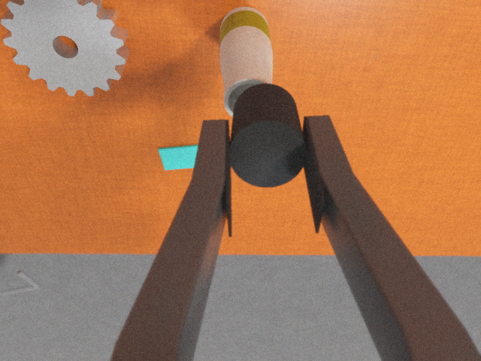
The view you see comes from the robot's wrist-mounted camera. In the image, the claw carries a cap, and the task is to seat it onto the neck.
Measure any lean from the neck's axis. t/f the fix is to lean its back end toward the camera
false
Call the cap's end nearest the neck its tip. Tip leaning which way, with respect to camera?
Away from the camera.
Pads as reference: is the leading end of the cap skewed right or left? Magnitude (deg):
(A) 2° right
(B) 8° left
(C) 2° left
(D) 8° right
A
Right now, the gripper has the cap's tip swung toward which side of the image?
Right
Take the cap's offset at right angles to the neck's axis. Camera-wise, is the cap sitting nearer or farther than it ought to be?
nearer
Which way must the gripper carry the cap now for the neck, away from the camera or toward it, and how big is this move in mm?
Away from the camera, 0.7 mm.
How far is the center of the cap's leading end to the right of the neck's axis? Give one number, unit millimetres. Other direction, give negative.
5.3
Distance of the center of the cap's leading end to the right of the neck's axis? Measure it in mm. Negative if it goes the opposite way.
5.3
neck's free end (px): [249, 101]
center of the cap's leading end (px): [265, 113]
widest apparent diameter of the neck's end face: 51 px
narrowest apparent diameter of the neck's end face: 43 px
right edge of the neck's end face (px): [274, 99]
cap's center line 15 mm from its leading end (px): [266, 133]
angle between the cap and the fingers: 13°
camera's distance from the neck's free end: 14.8 cm
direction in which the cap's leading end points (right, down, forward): [0.02, -0.56, 0.83]
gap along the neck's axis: 9.1 mm
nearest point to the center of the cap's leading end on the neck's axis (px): [250, 117]
